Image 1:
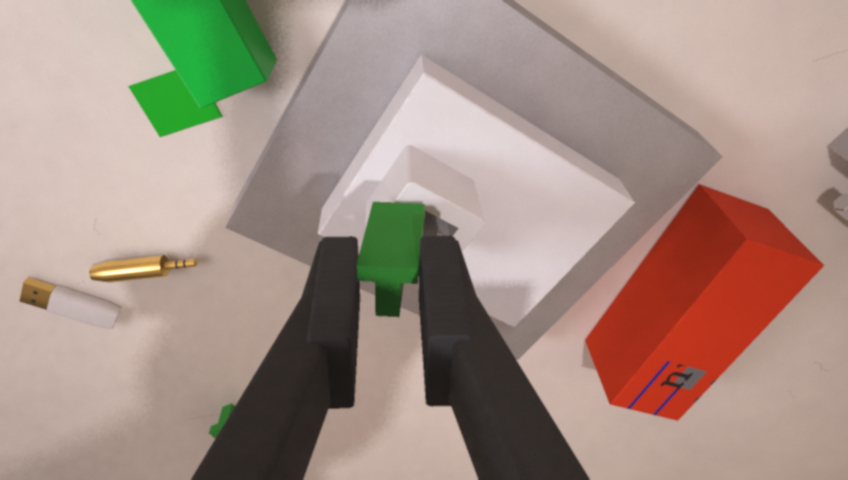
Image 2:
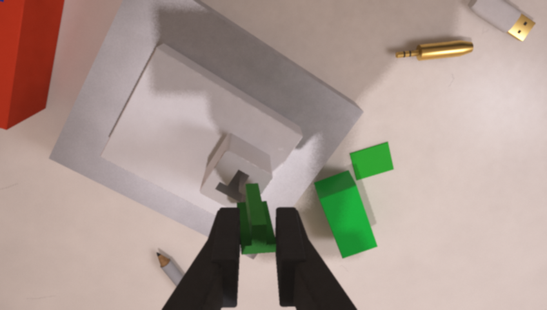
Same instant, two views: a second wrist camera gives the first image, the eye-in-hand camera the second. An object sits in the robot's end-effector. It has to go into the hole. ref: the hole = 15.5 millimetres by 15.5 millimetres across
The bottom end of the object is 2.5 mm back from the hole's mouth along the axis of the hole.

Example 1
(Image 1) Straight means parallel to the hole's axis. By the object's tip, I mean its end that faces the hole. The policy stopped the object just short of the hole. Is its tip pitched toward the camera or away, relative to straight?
Its tip is pitched away from the camera.
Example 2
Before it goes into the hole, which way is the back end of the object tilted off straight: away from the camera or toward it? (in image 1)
The back end is tilted 4° toward the camera.
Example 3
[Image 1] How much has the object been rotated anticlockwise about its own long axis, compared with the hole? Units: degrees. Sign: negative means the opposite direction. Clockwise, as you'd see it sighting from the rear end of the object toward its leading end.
31
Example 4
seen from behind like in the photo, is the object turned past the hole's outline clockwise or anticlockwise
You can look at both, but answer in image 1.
anticlockwise
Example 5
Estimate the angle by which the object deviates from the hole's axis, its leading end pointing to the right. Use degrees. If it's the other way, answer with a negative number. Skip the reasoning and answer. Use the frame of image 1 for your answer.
5
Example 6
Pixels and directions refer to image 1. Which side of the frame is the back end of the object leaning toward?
Left
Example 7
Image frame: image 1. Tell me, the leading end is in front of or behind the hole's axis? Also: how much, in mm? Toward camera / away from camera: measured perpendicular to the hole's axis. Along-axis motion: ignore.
6.0 mm in front
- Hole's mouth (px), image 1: (424, 235)
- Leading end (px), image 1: (398, 225)
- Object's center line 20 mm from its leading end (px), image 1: (392, 262)
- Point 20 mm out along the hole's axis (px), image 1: (427, 275)
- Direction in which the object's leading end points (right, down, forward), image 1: [0.05, -0.51, 0.86]
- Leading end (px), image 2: (251, 196)
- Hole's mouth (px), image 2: (236, 184)
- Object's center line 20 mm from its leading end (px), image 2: (255, 220)
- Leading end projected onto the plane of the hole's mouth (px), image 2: (251, 194)
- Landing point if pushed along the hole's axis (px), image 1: (398, 220)
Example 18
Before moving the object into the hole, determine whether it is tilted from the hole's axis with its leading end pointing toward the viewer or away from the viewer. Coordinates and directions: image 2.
Toward
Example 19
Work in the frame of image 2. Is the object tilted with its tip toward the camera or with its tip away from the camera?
It's tilted 3° with its tip toward the camera.
